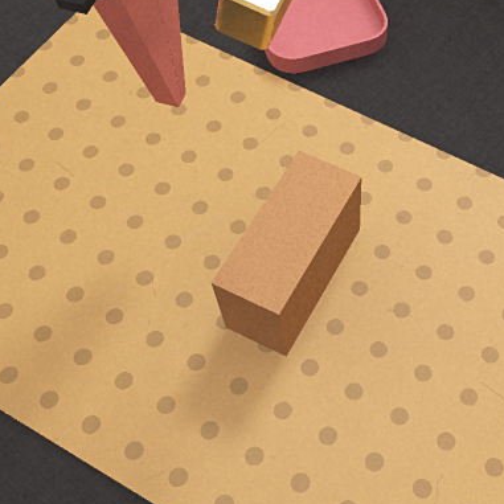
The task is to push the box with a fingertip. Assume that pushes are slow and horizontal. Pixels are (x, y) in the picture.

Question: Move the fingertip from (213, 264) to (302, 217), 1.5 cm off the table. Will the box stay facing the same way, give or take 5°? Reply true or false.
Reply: false
